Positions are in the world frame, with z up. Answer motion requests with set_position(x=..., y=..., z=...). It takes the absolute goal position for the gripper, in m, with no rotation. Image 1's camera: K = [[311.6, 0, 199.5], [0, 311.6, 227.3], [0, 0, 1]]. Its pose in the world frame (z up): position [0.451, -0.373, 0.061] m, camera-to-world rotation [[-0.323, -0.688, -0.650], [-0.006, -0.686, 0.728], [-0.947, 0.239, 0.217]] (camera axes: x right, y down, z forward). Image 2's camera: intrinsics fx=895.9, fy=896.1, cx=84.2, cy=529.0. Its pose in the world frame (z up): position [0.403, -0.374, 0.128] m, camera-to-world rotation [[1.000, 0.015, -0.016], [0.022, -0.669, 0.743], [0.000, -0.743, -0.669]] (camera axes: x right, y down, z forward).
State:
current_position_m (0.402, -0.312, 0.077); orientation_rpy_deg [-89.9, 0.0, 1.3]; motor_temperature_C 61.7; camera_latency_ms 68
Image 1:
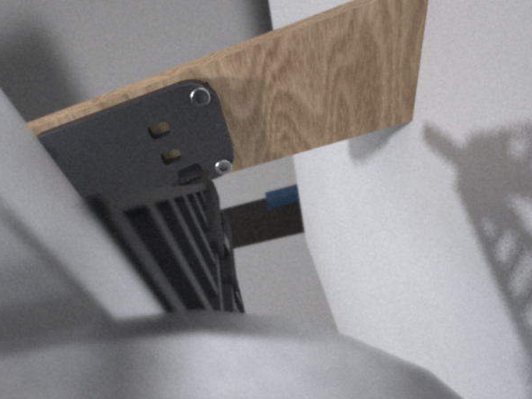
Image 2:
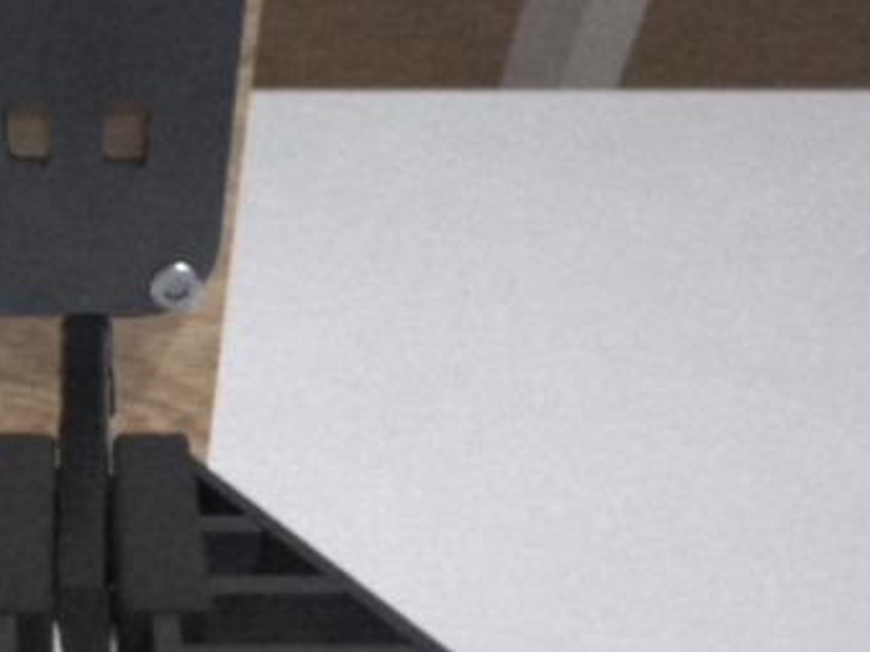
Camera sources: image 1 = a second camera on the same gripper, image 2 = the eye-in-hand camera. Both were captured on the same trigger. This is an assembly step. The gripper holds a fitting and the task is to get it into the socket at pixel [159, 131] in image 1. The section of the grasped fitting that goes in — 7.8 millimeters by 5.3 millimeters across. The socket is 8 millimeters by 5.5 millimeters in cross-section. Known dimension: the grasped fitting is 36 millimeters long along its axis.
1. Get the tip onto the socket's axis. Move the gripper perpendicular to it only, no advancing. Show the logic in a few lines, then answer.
Now at (0.402, -0.312, 0.077)
Move by (0.004, 0.000, 0.011)
x: 0.402 + 0.004 = 0.406
y: -0.312 + 0.000 = -0.312
z: 0.077 + 0.011 = 0.088
Final answer: set_position(x=0.406, y=-0.312, z=0.088)
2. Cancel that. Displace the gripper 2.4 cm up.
set_position(x=0.402, y=-0.312, z=0.101)
